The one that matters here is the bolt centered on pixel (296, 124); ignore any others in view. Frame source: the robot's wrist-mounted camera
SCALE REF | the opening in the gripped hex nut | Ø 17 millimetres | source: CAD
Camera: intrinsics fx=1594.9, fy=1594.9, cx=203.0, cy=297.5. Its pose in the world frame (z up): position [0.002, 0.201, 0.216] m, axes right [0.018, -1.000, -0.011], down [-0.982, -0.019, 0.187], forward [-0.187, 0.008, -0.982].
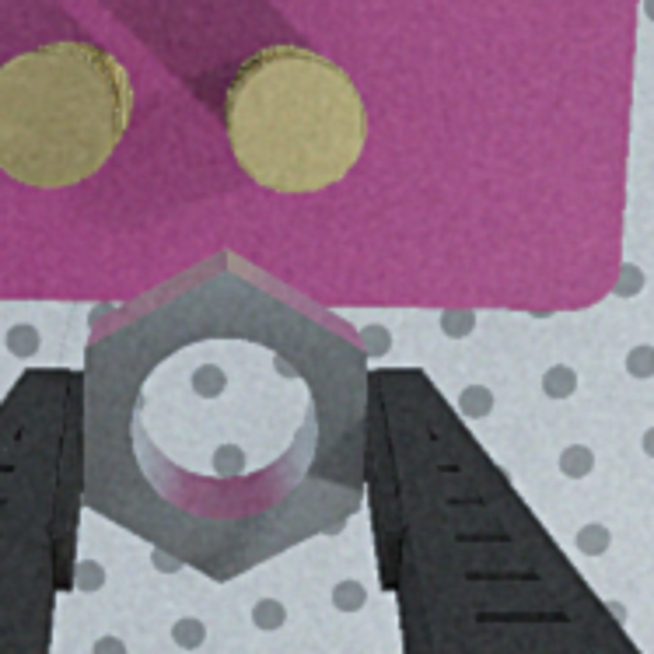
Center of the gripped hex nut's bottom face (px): (222, 394)
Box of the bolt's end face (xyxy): [232, 60, 360, 188]
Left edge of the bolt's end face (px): (232, 124)
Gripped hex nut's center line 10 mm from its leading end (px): (224, 420)
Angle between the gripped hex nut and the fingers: 21°
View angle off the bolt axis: 5°
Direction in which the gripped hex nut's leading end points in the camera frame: [0.00, -0.18, 0.98]
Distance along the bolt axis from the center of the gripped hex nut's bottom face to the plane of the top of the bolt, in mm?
Unclear from nearly end-on: roughly 11 to 30 mm. A side view would settle it.
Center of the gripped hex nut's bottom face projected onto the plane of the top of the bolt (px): (222, 339)
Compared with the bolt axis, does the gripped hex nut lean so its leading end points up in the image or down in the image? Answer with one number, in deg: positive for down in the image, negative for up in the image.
+1
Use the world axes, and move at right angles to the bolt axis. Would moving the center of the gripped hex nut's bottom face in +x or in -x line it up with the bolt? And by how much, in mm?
+x, 25 mm
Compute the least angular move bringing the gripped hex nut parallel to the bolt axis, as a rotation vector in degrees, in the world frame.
[-1, -1, 0]
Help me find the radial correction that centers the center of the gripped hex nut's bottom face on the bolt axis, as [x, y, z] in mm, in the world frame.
[24.9, -7.8, 0.0]
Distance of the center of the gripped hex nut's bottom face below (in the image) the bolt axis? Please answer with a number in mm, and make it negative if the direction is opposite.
+25
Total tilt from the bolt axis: 1°
